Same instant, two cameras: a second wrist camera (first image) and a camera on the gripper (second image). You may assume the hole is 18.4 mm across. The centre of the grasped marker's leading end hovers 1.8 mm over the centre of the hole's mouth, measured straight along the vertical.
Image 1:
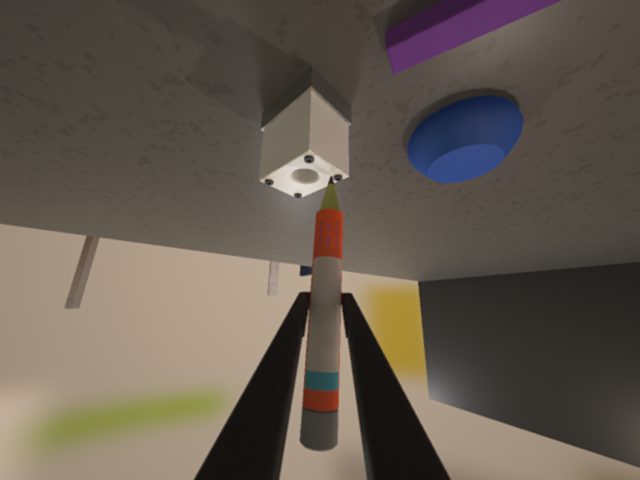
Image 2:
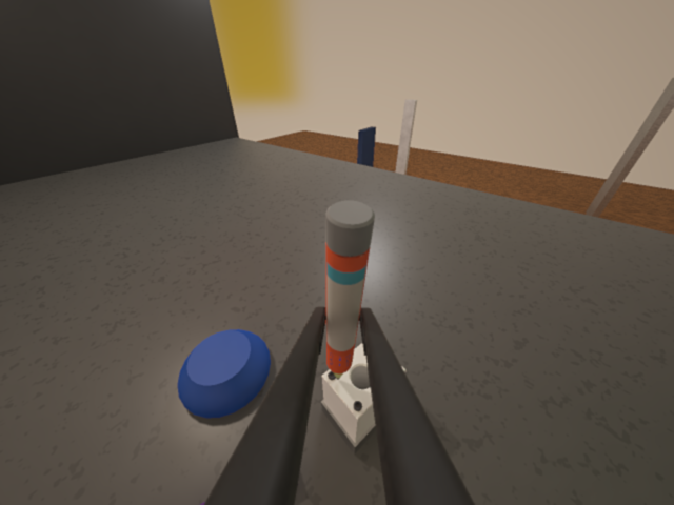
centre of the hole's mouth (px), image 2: x=362, y=376
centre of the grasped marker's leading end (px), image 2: x=338, y=378
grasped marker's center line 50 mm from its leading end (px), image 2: x=340, y=345
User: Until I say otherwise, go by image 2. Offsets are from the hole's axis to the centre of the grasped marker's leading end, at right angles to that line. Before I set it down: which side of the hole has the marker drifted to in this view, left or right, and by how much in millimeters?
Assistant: Left, 18.1 millimeters
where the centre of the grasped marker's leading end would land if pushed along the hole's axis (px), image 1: x=331, y=174
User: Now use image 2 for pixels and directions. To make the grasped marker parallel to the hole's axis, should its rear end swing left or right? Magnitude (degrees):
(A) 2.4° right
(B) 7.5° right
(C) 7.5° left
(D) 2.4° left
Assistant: D
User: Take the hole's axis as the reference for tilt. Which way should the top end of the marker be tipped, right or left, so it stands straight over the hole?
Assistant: It should be tipped left.
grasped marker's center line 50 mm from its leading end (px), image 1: x=328, y=245
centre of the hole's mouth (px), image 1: x=305, y=176
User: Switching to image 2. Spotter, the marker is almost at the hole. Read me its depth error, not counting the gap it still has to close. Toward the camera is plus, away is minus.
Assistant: +4.1 mm
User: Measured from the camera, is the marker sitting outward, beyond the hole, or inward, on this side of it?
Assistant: Inward
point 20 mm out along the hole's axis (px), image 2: x=363, y=361
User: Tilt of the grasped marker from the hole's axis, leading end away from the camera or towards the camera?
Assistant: away
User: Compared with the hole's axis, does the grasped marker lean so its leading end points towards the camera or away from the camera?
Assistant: away
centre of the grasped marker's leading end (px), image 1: x=331, y=176
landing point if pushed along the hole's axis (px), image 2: x=338, y=379
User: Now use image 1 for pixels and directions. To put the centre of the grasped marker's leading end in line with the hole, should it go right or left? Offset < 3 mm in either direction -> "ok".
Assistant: left
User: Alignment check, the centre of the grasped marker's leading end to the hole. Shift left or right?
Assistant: left
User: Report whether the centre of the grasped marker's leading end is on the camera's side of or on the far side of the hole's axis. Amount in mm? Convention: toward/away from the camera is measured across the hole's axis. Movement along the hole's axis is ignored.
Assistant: camera's side, 3.7 mm
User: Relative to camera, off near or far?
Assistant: Near
